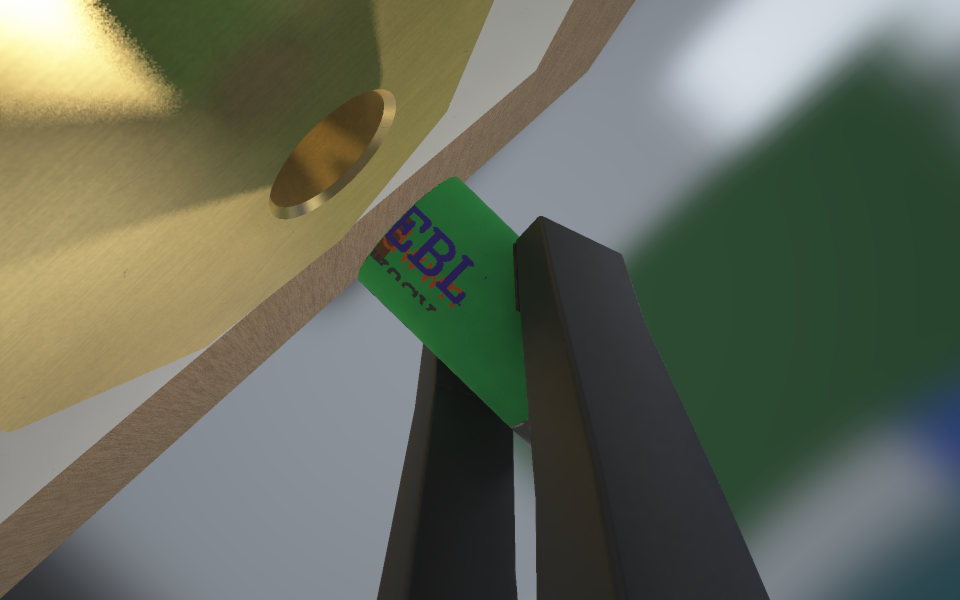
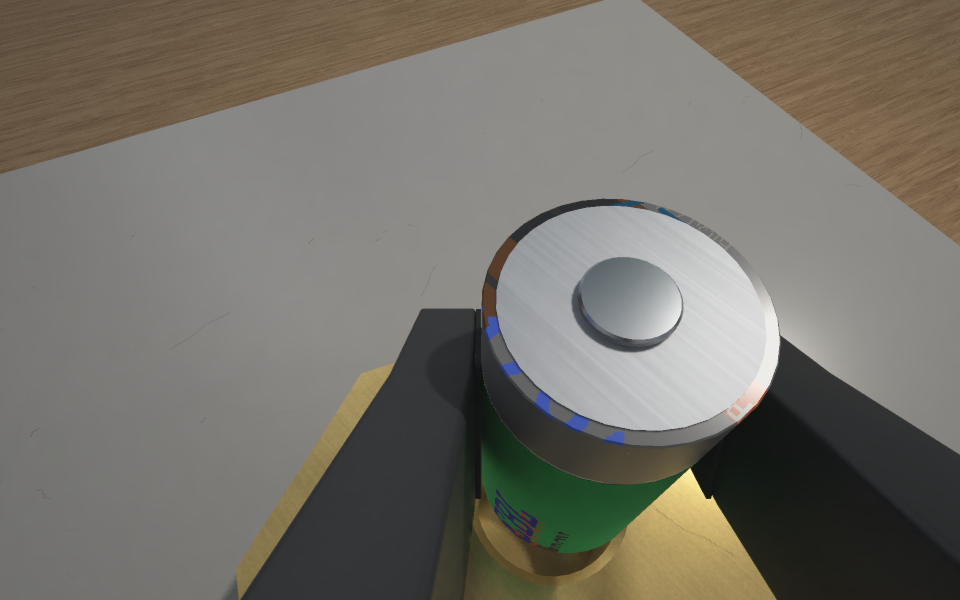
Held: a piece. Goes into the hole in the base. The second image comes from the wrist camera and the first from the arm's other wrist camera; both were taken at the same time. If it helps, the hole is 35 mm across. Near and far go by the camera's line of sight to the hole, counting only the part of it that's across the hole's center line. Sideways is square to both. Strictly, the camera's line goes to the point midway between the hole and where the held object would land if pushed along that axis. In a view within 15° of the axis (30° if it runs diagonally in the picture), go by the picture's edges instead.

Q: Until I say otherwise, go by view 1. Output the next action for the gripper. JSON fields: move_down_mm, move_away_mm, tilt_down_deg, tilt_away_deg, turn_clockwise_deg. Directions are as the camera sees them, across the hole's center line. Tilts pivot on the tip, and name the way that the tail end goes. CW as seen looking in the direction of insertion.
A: {"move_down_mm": -0.1, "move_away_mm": -0.1, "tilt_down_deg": 0, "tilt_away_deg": 0, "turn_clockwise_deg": 0}
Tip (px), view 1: (408,228)
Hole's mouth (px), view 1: (336,157)
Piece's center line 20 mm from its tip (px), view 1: (470,289)
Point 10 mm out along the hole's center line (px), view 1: (367,188)
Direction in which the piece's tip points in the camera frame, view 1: [-0.72, -0.70, -0.01]
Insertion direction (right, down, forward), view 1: [-0.72, -0.70, 0.00]
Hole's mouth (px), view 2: (548,494)
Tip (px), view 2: (560,466)
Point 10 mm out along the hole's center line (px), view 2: (552,483)
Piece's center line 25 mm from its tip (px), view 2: (579,421)
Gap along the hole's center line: 23.4 mm
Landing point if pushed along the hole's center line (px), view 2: (548,494)
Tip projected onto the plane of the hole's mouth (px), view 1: (335,158)
